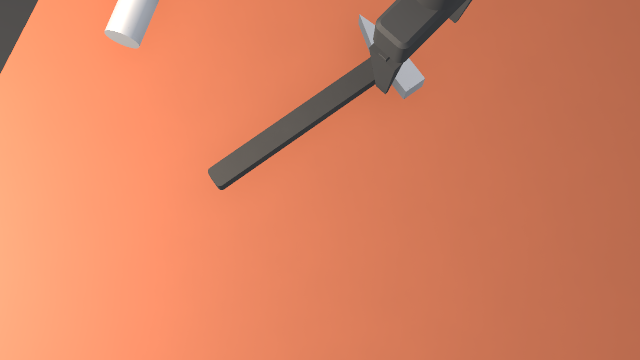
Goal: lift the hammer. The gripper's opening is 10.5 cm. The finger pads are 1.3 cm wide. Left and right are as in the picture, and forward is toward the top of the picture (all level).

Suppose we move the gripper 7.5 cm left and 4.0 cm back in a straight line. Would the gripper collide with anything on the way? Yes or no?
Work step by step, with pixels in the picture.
Path of the gripper's tip: (417, 53) to (344, 90)
Height above the table: 1.0 cm to 1.0 cm
After 2.8 cm, a finger hits the hammer at (353, 94).
Answer: Yes
